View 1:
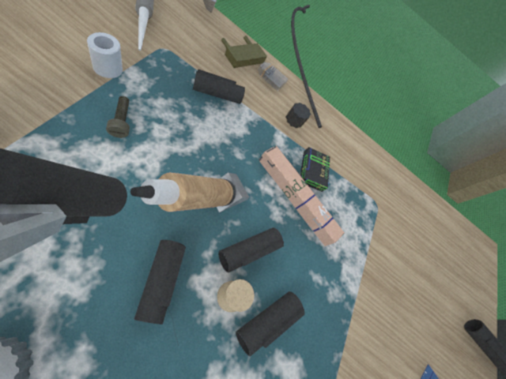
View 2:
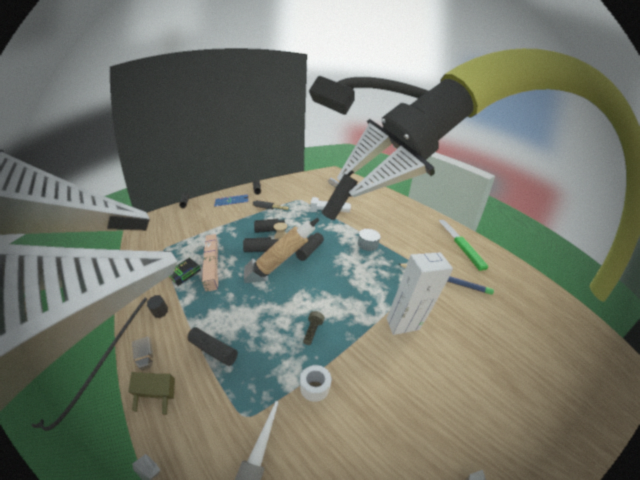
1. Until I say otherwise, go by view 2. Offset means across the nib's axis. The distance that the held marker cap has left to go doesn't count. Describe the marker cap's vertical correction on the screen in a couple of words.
Move it up
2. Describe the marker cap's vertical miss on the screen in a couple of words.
Too far down
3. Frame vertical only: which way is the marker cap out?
Toward the bottom
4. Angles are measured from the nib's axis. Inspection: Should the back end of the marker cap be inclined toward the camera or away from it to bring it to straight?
The back end should be inclined 5° away from the camera.
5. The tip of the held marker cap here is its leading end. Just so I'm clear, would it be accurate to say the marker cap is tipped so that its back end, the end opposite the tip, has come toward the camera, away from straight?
Yes
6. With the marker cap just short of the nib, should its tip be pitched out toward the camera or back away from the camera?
Out toward the camera
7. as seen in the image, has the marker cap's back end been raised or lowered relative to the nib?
it's been raised.
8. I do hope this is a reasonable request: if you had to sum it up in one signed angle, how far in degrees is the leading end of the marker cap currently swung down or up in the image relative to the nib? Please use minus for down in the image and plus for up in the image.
-18°
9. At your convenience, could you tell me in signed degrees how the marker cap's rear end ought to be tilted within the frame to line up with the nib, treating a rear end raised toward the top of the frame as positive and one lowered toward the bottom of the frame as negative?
-18°
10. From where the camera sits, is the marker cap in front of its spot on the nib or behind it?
behind
